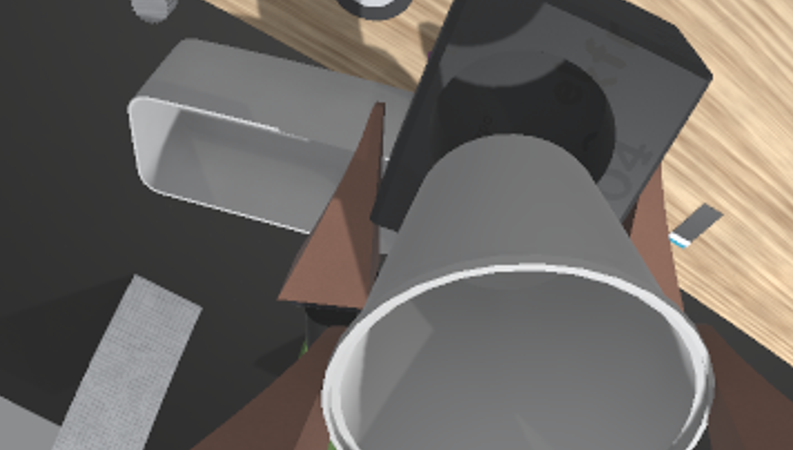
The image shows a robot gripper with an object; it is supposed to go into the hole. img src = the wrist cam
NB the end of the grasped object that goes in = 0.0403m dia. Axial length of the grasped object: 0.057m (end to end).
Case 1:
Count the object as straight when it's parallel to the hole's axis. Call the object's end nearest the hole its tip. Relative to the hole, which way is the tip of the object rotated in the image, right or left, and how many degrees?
Left, 2.4 degrees
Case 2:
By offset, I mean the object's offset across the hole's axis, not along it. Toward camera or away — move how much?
3 mm toward the camera.
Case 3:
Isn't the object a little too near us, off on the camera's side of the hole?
No
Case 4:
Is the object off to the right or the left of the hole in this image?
The left
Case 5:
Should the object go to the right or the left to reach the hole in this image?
The right
